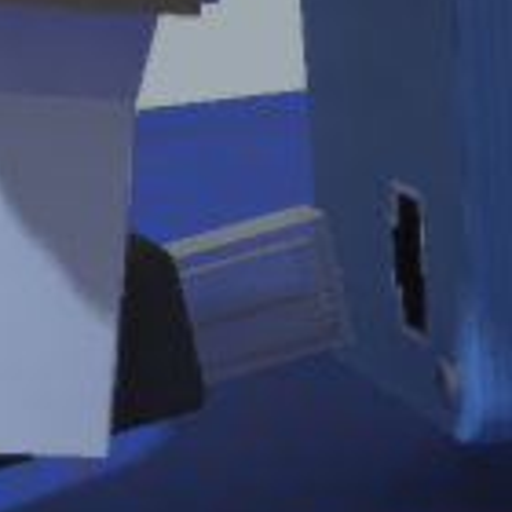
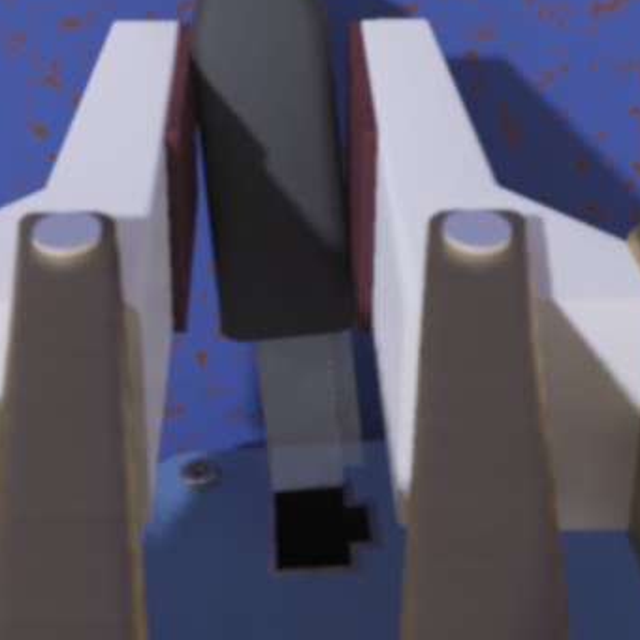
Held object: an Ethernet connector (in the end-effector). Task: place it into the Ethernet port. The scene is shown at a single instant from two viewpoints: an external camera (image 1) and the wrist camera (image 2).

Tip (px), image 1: (332, 271)
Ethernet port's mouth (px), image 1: (411, 263)
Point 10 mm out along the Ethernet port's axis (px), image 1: (303, 275)
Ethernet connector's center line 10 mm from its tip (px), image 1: (226, 302)
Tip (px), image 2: (307, 461)
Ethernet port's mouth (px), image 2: (311, 527)
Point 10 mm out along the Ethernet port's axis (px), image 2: (306, 437)
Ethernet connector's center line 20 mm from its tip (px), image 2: (285, 262)
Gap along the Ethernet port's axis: 7 mm
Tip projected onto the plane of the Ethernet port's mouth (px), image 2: (310, 527)
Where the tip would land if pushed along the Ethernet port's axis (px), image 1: (411, 262)
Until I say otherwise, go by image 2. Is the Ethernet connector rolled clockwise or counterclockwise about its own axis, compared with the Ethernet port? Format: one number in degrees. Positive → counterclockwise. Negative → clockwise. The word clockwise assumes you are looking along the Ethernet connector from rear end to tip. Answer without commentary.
-1
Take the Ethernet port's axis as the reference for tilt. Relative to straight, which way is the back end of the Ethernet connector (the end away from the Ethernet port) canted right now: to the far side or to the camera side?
Far side
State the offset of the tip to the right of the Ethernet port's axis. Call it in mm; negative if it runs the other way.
0
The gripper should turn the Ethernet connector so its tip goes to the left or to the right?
So the tip goes to the left.
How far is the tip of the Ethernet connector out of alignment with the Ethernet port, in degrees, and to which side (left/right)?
3 degrees, right
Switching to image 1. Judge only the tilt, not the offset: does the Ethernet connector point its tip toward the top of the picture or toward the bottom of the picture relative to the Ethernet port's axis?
Up
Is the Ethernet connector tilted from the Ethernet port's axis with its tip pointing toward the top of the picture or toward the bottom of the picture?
Up
